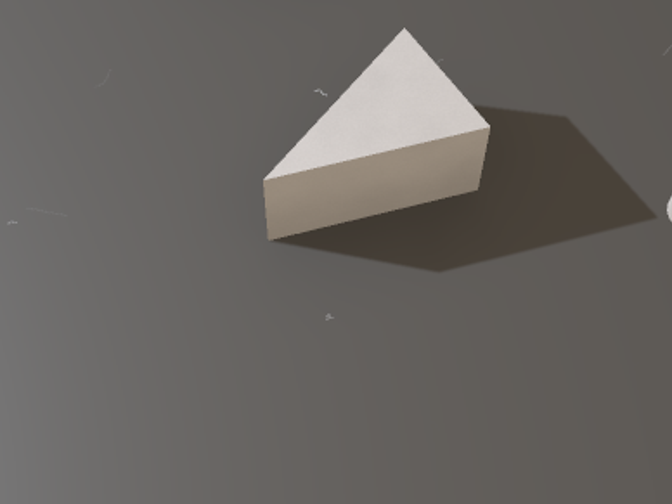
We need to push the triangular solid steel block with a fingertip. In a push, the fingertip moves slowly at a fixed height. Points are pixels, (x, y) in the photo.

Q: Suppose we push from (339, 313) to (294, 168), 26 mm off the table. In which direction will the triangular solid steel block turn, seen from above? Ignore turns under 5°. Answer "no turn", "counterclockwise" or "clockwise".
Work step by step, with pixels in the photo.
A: In the photo, it goes mostly up.
The center of mass is at (384, 143). Projected to the push's height, it's at (385, 134).
The push's line passes left of the center of mass.
Pushing up, left of the center of mass, turns it clockwise.
Answer: clockwise
